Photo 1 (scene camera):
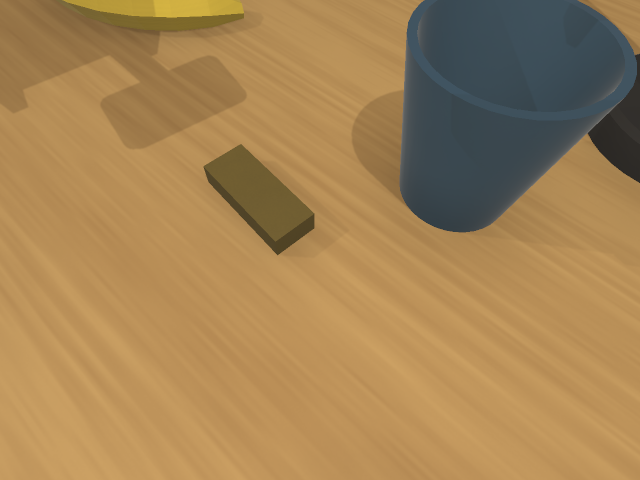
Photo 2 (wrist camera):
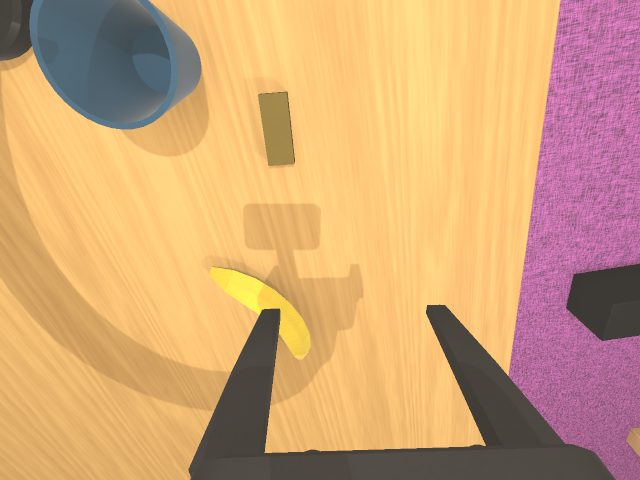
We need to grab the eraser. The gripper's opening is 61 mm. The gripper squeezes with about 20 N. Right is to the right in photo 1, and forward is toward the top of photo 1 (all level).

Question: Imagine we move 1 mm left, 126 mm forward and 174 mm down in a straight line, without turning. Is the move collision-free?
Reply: No.
